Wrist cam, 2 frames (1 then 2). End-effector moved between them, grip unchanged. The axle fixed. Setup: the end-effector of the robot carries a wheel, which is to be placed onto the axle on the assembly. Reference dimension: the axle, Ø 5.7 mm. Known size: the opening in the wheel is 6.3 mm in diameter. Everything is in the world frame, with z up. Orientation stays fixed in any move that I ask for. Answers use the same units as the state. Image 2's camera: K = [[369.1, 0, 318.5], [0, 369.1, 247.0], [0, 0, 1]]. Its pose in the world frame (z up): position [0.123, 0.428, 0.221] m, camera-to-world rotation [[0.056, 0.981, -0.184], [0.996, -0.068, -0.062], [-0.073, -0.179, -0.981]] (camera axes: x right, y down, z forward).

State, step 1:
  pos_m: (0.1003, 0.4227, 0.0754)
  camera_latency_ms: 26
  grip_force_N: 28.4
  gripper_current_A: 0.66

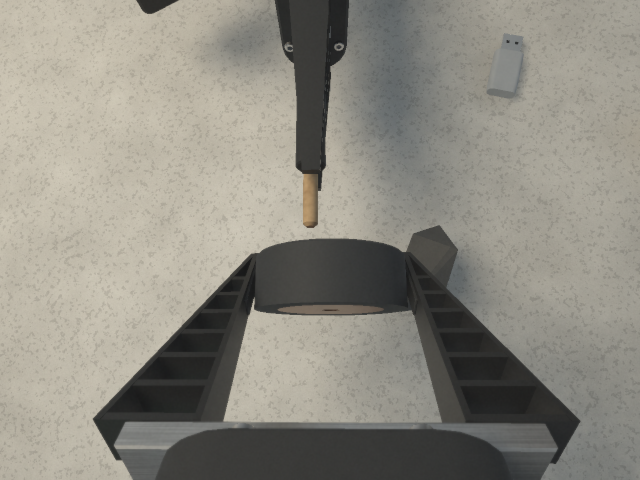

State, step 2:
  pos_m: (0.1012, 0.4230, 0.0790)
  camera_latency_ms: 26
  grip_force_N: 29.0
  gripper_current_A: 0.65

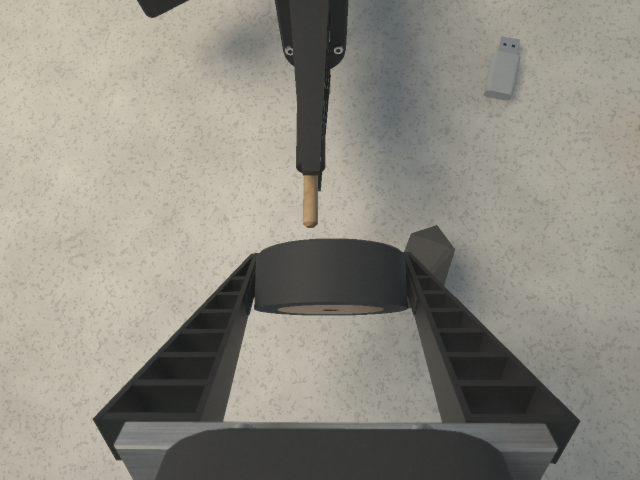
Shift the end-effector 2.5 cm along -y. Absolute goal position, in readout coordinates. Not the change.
(0.1012, 0.3980, 0.0790)
